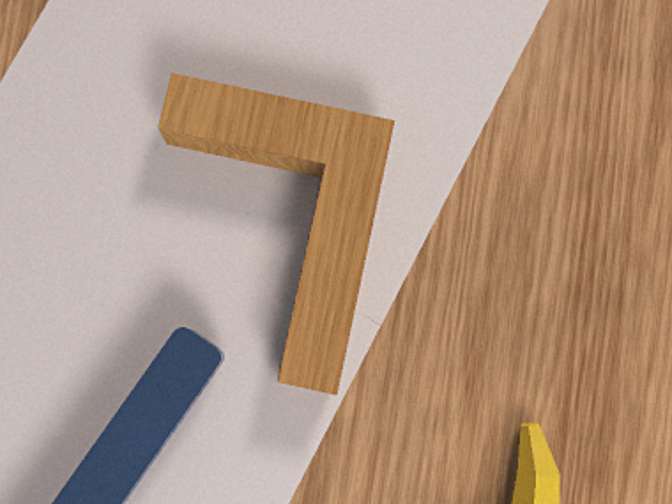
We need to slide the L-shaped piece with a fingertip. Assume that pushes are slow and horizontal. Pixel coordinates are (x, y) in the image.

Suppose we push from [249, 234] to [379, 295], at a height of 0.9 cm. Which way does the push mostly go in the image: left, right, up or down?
right

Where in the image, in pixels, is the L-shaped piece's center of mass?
[301, 204]

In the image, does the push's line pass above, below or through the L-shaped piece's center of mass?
Below it

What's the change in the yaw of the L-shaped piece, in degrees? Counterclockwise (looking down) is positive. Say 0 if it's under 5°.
19
